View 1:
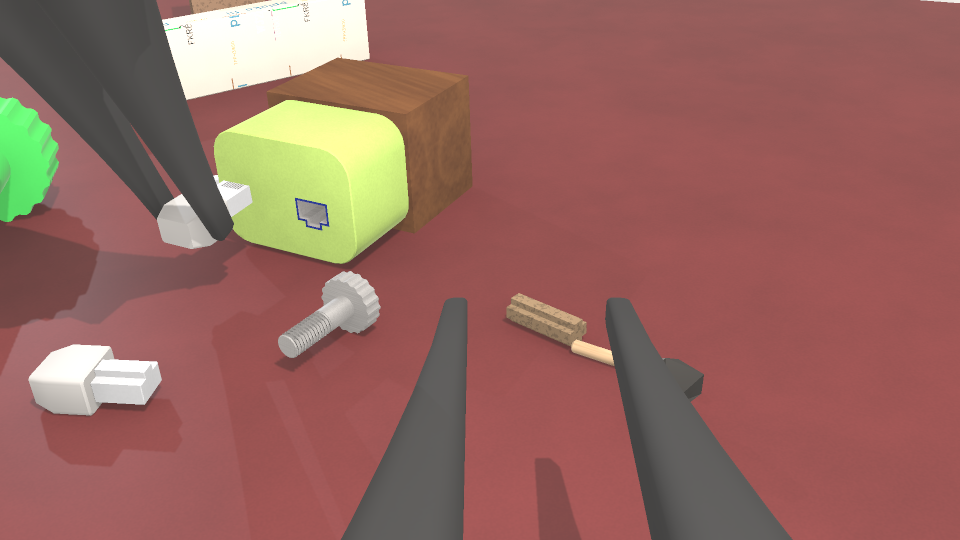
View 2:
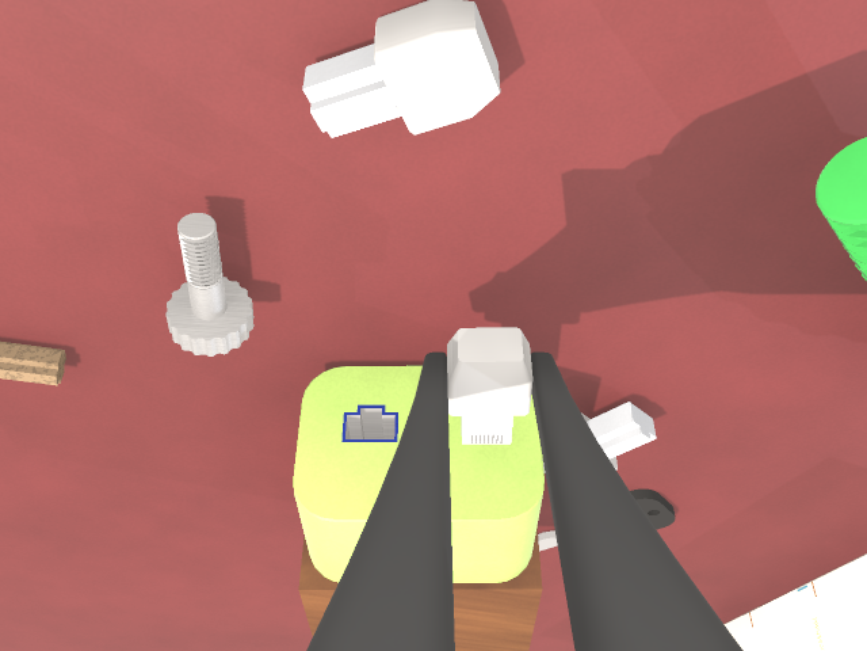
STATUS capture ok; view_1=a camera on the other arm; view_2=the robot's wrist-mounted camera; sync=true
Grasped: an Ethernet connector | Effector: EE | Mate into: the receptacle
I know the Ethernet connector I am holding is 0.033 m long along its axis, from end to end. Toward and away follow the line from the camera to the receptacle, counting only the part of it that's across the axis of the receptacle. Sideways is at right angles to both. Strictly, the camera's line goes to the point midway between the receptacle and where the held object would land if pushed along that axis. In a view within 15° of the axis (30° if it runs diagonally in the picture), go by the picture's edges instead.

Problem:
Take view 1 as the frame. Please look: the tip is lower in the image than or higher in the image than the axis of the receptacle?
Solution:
higher
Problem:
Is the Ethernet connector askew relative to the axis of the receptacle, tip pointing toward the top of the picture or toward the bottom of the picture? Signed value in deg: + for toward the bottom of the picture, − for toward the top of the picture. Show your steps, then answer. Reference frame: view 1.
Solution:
Tip at (238, 191)
30 mm back along its center line: (180, 229)
If it were straight, that would be at (178, 226)
The difference has a component of 3.9 px toward the bottom of the picture
At about 3.08 px/mm, that's 3.9 / 3.08 = 1.3 mm
Its tail end leans asin(1.3 / 30) = 2° that way, so its tip points toward the top of the picture
Answer: -2
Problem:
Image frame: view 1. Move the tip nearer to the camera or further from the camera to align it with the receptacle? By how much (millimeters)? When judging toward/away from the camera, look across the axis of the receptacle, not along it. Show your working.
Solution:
View 1: tip at (238, 191), receptacle at (312, 212)
View 2: tip at (485, 433), receptacle at (370, 427)
Let g be the gap along the axis, d the offset away from view 1's camera, and s the offset downward in view 1
s ≈ -19.8 mm
In view 1 it looks 17.1 mm out along the axis: 0.72 g + 0.69 d + 0.03 s = 17.1
In view 2 it looks 27.2 mm across the axis (right is positive): 0.89 d - 0.45 s = 27.2
Solving: g = 4.9 mm, d = 20.6 mm
Answer: nearer, 20.6 mm
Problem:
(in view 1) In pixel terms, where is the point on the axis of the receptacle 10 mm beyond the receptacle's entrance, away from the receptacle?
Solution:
(294, 224)
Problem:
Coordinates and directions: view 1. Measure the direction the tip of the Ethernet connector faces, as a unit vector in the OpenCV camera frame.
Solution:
[0.45, -0.49, 0.74]
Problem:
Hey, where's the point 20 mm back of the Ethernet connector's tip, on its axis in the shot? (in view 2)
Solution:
(488, 381)
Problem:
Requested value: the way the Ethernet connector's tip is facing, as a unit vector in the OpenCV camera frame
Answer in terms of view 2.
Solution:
[0.02, 0.67, 0.75]
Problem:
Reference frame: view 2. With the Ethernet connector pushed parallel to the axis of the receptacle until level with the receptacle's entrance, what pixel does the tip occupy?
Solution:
(484, 443)
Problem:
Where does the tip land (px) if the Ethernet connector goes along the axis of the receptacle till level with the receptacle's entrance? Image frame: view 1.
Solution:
(247, 186)
